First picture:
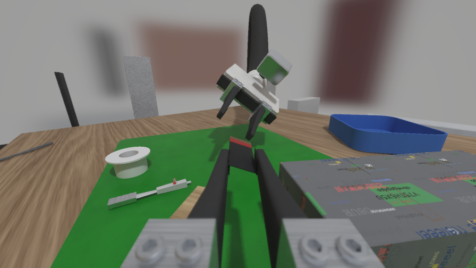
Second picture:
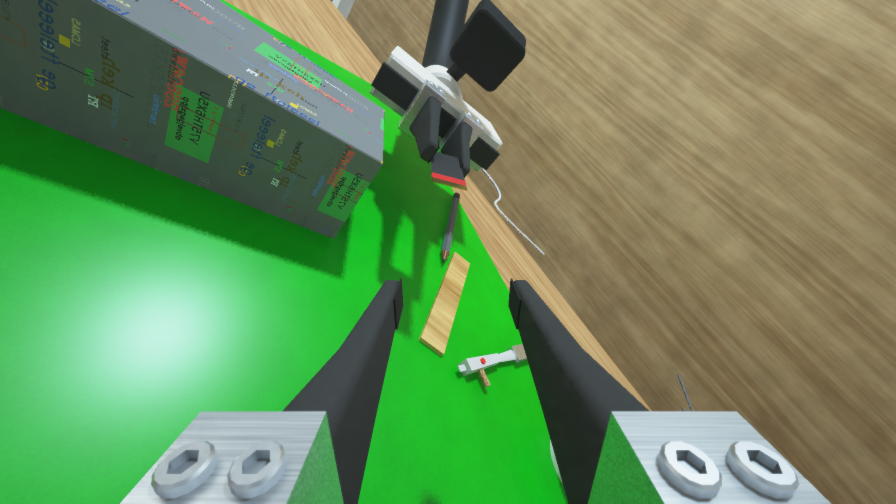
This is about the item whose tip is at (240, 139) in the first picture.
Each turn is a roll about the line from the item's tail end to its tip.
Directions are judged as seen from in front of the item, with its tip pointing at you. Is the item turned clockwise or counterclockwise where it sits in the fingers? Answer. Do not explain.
counterclockwise
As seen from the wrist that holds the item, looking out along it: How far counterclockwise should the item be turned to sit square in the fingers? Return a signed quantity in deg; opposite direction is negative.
20
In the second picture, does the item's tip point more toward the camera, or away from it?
toward
